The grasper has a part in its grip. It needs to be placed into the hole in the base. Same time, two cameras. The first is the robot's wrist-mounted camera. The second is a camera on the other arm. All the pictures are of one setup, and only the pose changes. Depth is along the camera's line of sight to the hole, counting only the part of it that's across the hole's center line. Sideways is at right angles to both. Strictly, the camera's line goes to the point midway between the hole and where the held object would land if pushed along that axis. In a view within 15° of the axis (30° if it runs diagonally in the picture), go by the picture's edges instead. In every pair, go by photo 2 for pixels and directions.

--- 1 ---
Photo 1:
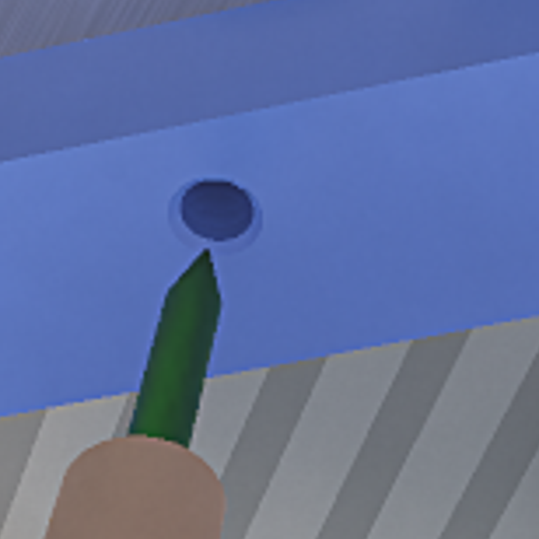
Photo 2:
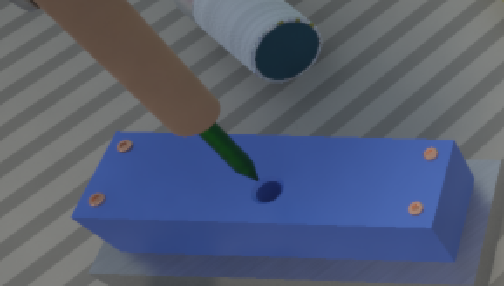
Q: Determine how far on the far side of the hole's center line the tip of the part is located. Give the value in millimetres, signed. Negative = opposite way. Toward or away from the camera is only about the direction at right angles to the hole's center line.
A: 0.0
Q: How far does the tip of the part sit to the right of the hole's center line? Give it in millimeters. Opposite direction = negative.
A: 0.0
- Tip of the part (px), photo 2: (257, 179)
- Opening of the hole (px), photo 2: (267, 190)
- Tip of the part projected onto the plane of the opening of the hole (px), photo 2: (267, 190)

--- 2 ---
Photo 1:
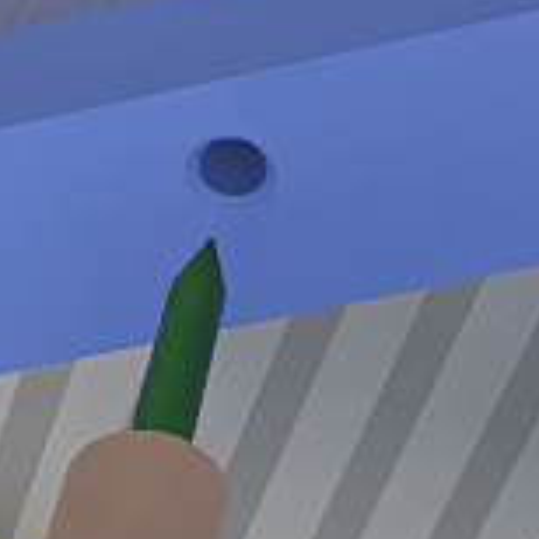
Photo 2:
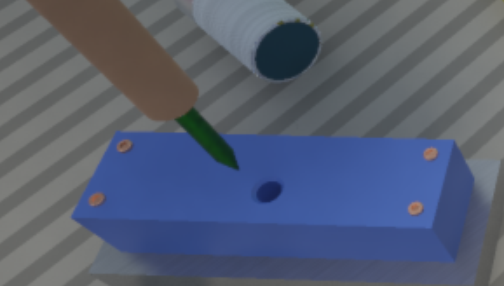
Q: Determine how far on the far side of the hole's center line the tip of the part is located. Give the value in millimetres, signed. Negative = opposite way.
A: -0.4
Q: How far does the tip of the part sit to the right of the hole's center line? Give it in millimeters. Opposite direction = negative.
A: -1.6
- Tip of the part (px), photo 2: (238, 169)
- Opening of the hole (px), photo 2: (267, 190)
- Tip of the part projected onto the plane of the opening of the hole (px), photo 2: (263, 194)

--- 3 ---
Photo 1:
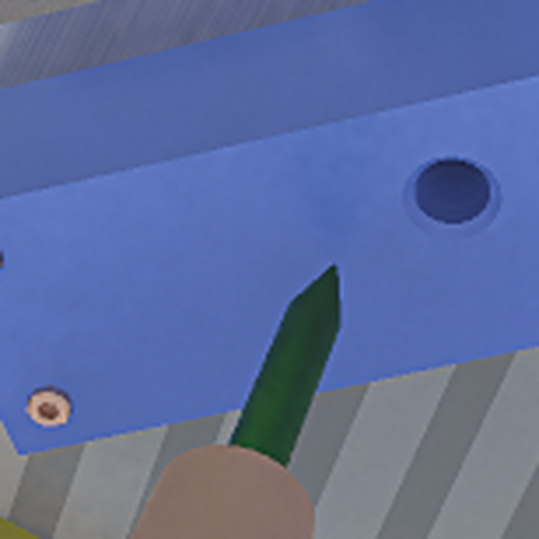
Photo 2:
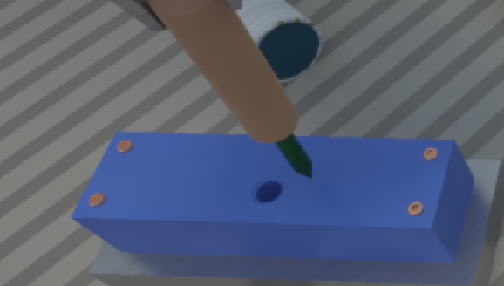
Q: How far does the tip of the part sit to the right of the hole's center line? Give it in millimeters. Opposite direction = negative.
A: 10.5
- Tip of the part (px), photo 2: (310, 177)
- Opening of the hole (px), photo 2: (267, 190)
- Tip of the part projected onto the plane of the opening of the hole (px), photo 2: (313, 180)

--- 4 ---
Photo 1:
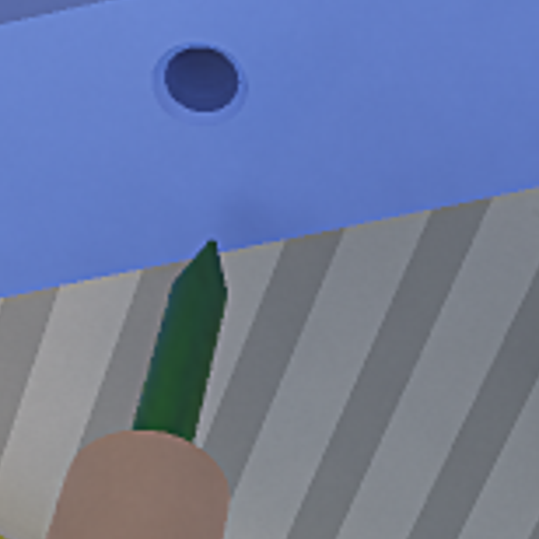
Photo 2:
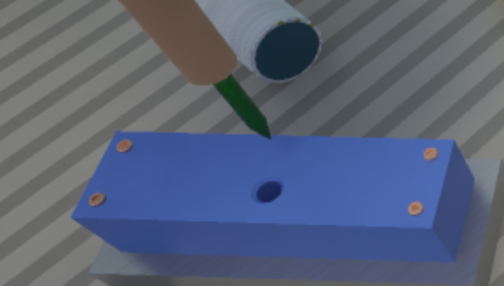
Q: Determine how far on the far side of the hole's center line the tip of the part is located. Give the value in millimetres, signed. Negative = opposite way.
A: 6.7
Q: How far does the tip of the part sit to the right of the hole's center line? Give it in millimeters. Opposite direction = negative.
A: 9.5
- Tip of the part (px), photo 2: (269, 138)
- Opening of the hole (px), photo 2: (267, 190)
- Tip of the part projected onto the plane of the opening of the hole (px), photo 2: (284, 155)
